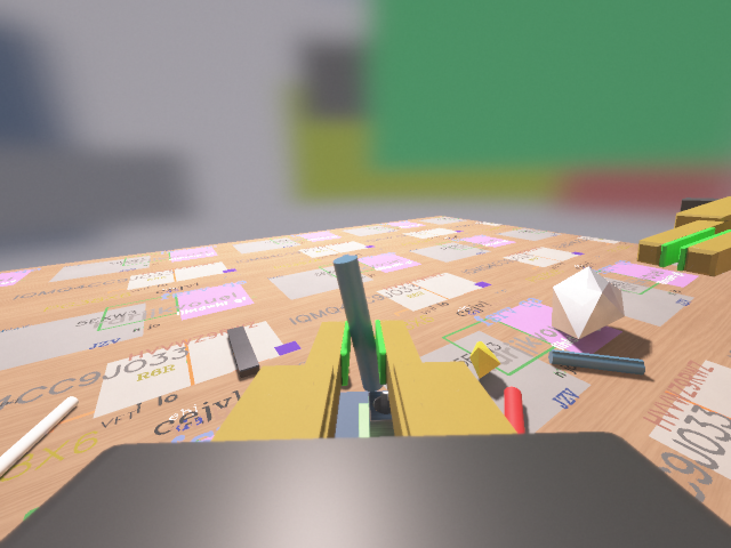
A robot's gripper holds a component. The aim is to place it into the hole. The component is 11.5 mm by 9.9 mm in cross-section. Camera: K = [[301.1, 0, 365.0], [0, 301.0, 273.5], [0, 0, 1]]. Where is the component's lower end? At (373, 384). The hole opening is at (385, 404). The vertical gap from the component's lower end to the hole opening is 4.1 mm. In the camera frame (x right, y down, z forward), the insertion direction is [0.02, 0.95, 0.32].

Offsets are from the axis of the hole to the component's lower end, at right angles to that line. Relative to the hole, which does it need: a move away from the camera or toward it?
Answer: toward
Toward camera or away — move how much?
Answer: 8.2 mm toward the camera.
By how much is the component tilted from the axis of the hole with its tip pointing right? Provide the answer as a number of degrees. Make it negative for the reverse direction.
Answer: 10.0
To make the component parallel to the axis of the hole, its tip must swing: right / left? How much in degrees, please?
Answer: Left, 10.0 degrees
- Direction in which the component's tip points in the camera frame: [0.19, 0.92, 0.33]
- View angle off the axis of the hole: 47.8 degrees
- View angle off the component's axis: 50.8 degrees
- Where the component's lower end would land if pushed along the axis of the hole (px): (373, 391)
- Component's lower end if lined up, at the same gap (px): (385, 396)
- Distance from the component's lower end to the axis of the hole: 9.8 mm
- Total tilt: 10.1 degrees
